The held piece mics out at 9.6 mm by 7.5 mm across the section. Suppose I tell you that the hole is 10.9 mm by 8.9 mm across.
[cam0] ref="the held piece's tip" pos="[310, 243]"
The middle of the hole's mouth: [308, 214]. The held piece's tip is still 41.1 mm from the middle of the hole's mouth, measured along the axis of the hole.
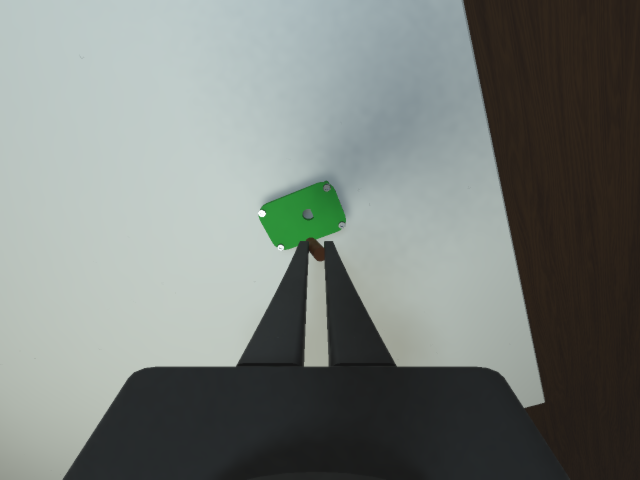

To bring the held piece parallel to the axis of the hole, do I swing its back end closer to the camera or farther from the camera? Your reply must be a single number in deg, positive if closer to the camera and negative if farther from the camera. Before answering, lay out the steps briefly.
Tip at [310, 243]
20 mm back along its center line: [317, 250]
If it were straight, that would be at [310, 258]
The difference has a component of 6.6 px closer to the camera
At about 1.23 px/mm, that's 6.6 / 1.23 = 5.4 mm
Its back end leans asin(5.4 / 20) = 16° that way, so its tip points farther from the camera
=> -16
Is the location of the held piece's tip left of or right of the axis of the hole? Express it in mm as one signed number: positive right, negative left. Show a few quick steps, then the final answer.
Tip at [310, 243], hole at [308, 214]
Gap along the axis ≈ 41.1 mm
Pushed straight in, it lands at [311, 220]
Its miss has a component of 2.9 px right
Scale that way ≈ 1.14 px/mm
Offset = 2.9 / 1.14 = 2.5 mm
=> 2.5
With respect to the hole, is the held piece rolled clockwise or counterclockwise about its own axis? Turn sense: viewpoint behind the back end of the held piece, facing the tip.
clockwise
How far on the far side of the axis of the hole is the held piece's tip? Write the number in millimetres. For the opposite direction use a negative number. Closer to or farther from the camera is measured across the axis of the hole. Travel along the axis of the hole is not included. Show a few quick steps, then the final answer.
Tip at [310, 243], hole at [308, 214]
Gap along the axis ≈ 41.1 mm
Pushed straight in, it lands at [311, 220]
Its miss has a component of 5.3 px farther from the camera
Scale that way ≈ 1.04 px/mm
Offset = 5.3 / 1.04 = 5.1 mm
=> 5.1
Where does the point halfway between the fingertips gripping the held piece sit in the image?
[316, 245]
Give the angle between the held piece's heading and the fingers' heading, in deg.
20 deg
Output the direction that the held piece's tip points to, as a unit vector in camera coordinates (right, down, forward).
[-0.24, -0.22, 0.94]
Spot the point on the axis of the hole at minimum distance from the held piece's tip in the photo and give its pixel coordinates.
[307, 237]
